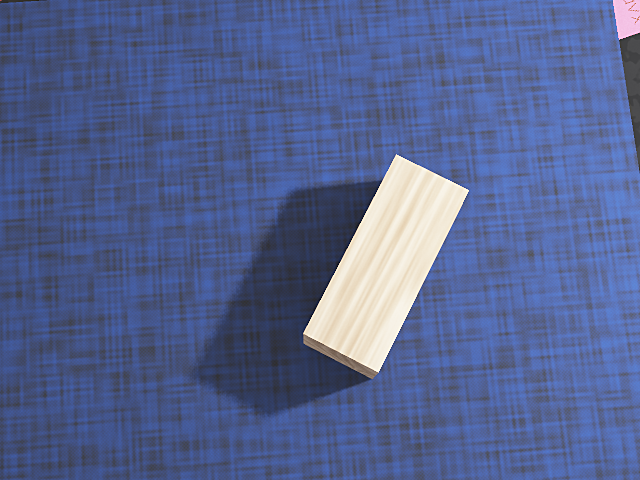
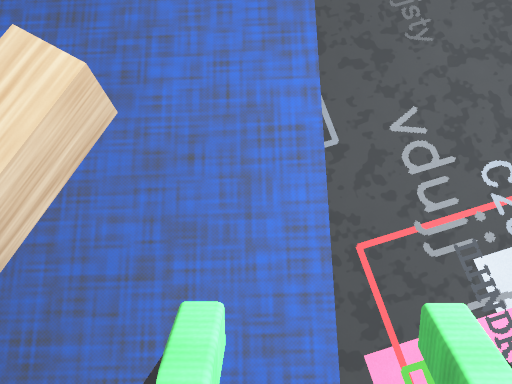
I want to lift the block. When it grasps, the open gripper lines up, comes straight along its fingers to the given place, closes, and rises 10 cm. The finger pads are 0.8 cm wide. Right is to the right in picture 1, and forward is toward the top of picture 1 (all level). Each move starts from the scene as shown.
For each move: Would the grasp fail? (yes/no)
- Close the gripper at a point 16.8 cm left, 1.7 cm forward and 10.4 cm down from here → yes
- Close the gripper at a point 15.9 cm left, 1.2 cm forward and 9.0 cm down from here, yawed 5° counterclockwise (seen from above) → yes
